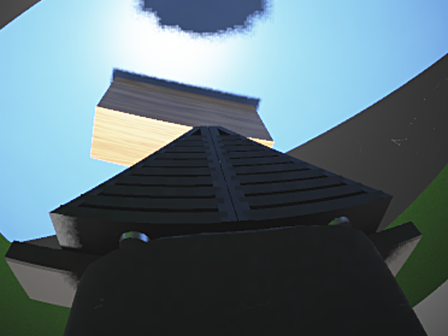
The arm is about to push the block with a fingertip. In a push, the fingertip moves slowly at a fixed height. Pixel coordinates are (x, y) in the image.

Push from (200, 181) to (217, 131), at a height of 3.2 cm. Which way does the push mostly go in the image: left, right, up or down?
up

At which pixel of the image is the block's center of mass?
(181, 130)

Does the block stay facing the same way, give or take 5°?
No
